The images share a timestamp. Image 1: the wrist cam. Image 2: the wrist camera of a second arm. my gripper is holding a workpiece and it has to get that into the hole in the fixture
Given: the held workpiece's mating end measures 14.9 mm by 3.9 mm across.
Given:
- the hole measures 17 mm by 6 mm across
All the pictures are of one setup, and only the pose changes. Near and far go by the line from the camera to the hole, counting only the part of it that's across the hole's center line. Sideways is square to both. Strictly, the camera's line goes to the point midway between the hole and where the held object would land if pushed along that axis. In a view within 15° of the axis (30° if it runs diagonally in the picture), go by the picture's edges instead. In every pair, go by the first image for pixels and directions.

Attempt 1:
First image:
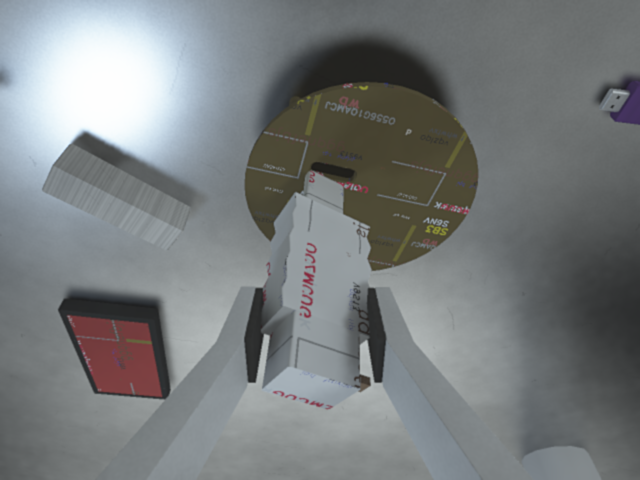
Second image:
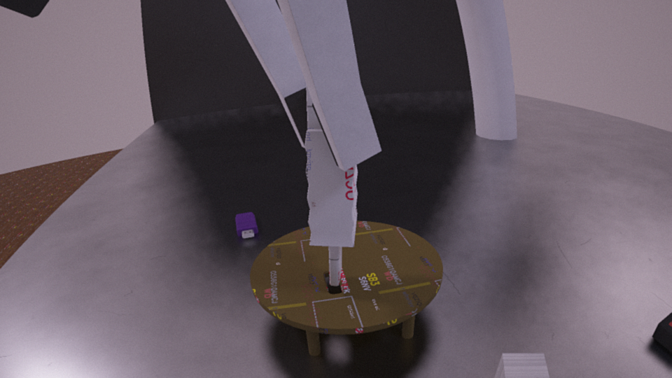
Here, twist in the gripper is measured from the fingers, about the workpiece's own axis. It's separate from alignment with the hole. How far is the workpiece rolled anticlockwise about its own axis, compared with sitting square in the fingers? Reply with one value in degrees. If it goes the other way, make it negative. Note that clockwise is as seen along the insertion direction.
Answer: -29
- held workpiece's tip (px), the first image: (324, 181)
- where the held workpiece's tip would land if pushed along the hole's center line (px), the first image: (324, 173)
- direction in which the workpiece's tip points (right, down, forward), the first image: [0.05, -0.72, 0.69]
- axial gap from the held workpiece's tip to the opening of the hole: 5 mm

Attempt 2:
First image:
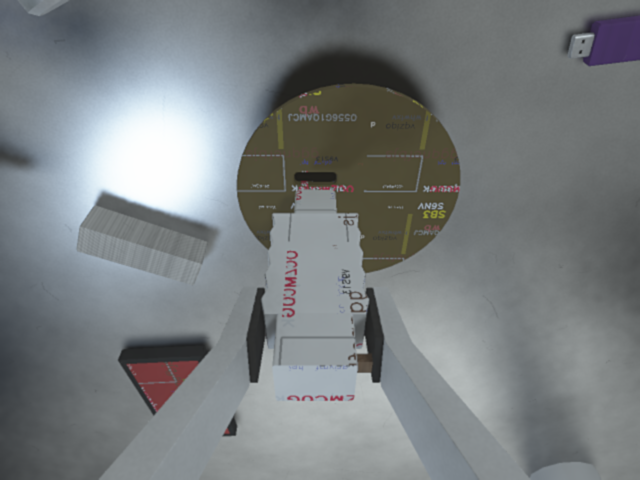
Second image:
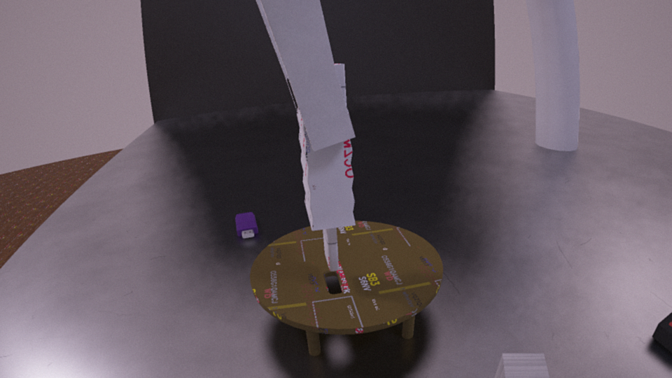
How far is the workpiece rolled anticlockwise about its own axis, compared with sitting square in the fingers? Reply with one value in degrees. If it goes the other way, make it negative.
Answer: 0
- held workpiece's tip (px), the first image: (315, 193)
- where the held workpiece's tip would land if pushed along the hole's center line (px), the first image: (315, 179)
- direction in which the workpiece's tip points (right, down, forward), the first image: [-0.01, -0.65, 0.76]
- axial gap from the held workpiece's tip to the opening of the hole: 10 mm

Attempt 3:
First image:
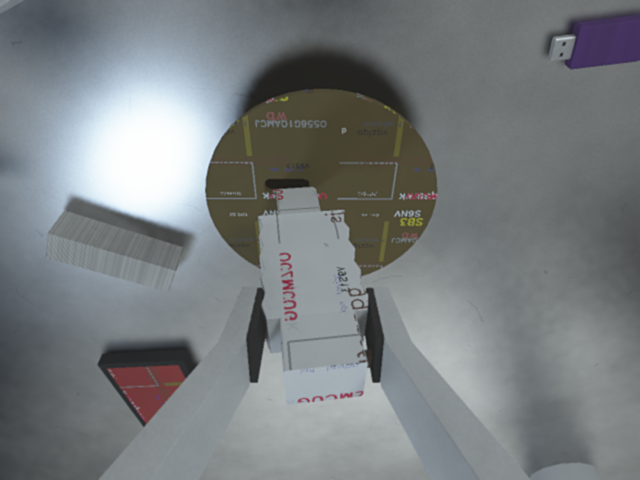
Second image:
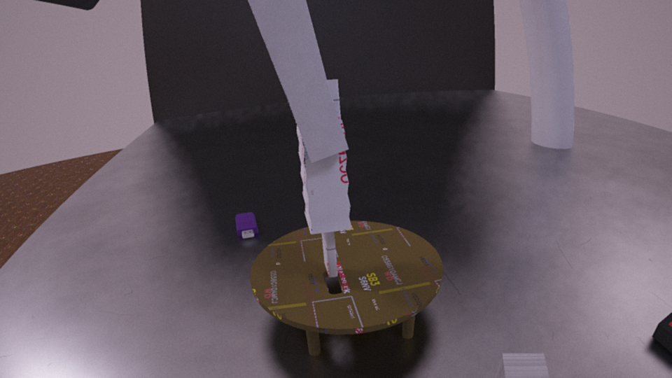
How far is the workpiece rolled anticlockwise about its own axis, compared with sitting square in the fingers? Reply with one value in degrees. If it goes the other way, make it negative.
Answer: 0
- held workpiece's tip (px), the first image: (296, 192)
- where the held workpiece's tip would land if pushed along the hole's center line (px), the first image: (296, 186)
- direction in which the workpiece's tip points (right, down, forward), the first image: [-0.13, -0.65, 0.74]
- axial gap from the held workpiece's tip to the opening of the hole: 4 mm

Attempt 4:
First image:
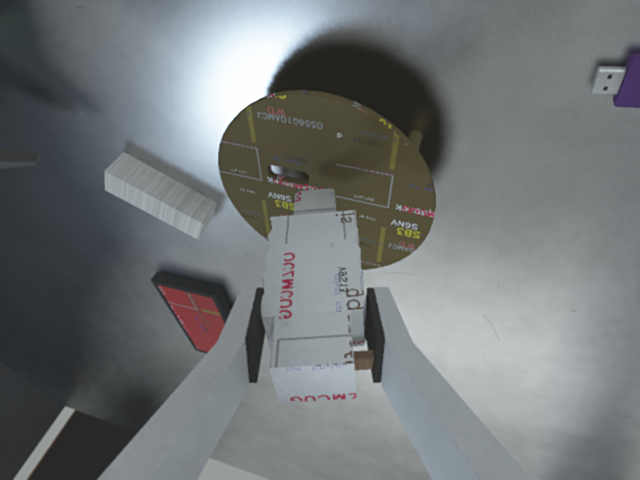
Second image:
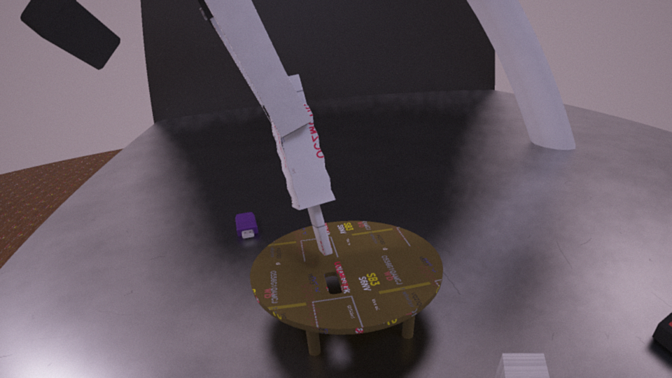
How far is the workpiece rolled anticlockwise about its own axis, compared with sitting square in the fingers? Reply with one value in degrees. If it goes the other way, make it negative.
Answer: 6
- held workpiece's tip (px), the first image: (315, 193)
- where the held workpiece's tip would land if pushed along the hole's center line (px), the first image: (321, 181)
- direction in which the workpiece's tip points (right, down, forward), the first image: [-0.01, -0.65, 0.76]
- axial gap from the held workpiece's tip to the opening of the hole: 7 mm

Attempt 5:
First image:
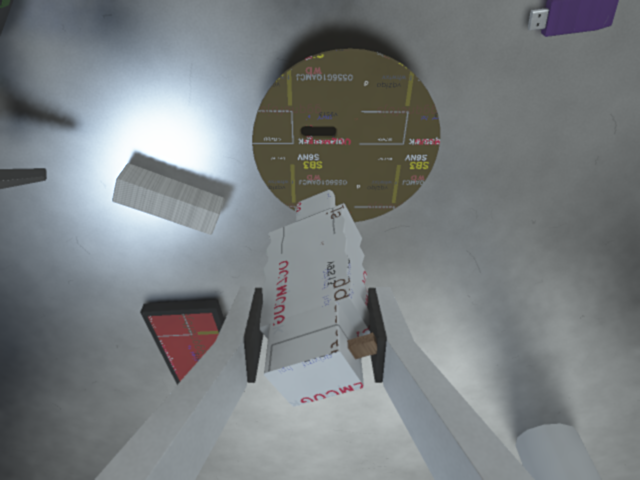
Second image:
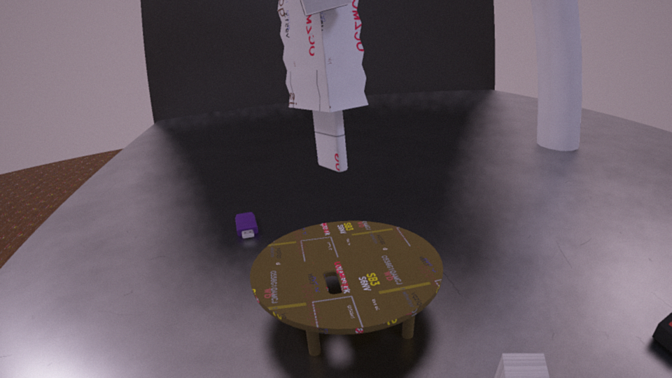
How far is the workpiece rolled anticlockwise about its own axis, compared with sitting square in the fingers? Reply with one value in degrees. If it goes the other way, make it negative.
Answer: 25
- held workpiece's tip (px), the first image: (315, 199)
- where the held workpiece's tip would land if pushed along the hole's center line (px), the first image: (315, 138)
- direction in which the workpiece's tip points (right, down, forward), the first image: [-0.01, -0.61, 0.79]
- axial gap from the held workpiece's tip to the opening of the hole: 52 mm

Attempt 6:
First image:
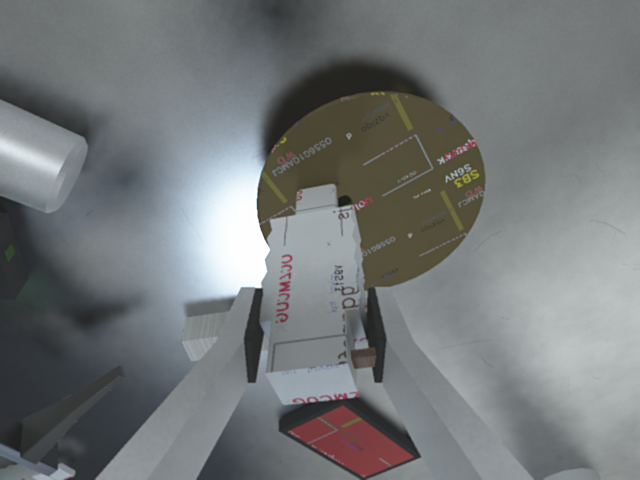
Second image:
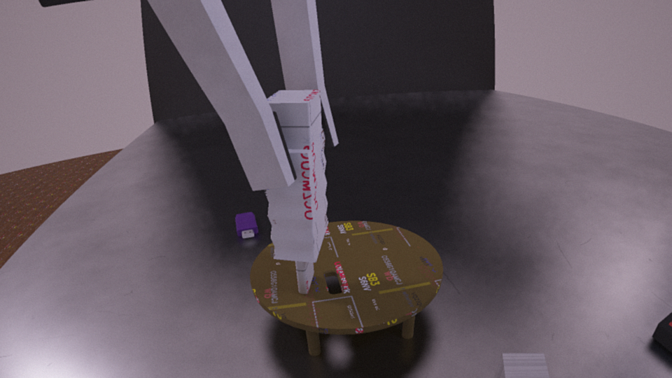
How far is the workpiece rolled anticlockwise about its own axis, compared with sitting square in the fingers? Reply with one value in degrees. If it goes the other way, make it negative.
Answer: 13
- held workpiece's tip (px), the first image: (316, 190)
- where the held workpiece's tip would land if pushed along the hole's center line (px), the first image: (316, 189)
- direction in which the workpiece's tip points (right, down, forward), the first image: [0.00, -0.66, 0.75]
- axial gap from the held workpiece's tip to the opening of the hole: 1 mm
